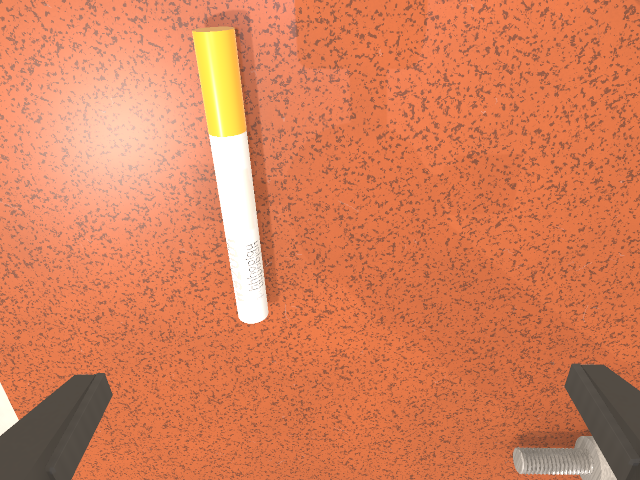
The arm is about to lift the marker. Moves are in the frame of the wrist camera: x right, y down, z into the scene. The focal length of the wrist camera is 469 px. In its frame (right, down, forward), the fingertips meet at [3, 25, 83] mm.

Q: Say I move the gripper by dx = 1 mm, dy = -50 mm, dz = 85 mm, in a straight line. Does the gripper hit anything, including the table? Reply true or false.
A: false
